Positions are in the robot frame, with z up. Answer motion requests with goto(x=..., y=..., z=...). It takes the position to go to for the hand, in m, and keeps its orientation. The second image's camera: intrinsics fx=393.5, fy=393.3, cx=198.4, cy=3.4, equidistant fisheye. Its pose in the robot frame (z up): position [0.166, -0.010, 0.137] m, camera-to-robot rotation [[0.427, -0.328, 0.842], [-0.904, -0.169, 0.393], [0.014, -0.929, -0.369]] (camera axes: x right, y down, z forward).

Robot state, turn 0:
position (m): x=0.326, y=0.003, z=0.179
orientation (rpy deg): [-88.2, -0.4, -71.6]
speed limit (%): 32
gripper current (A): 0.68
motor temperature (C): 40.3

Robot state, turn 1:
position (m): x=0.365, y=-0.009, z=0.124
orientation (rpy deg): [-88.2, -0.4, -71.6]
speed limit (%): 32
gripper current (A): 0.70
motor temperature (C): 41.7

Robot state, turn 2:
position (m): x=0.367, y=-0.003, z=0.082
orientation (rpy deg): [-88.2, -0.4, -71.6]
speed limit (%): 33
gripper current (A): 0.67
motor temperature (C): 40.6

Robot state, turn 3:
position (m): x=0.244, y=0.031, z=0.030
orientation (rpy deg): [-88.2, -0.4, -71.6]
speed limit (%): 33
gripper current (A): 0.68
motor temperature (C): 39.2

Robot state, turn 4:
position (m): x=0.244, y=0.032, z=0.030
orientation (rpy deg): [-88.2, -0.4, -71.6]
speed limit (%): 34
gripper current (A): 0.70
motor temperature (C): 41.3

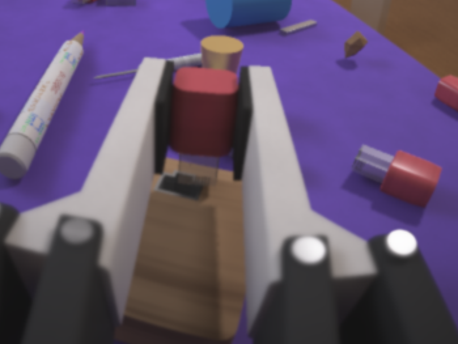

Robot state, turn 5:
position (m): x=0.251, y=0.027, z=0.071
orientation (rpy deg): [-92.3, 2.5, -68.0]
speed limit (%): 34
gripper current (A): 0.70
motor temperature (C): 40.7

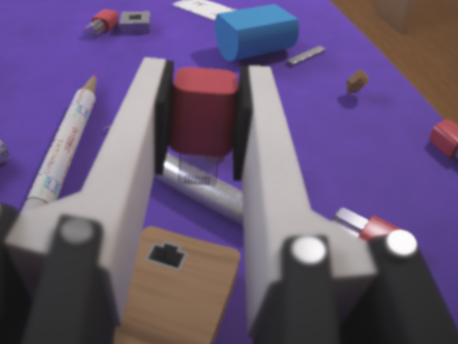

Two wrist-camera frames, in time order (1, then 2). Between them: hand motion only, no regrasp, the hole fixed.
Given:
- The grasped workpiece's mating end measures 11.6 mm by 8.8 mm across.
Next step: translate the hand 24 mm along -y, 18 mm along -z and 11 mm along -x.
goto(x=0.240, y=0.003, z=0.053)
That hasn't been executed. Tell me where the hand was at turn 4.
x=0.244, y=0.032, z=0.030
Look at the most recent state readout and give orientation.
[-92.3, 2.5, -68.0]
